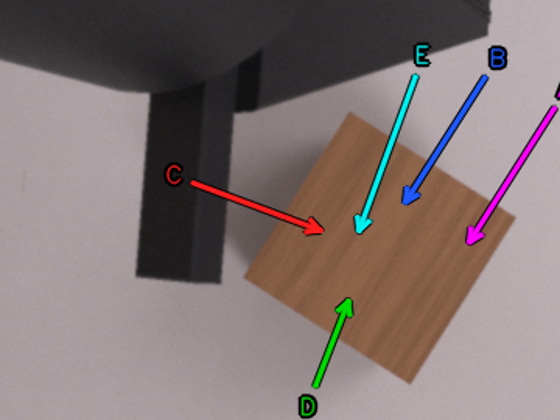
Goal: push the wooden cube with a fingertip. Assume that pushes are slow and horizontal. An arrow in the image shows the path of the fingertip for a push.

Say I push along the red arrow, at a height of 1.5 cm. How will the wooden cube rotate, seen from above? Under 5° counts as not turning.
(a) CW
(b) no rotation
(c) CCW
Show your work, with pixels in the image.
The push goes from (193, 182) to (320, 230).
In the image, it goes mostly right.
The center of mass is at (371, 248).
The push's line passes through the center of mass.
Pushing right, through the center of mass, slides it with almost no turn.
Answer: b
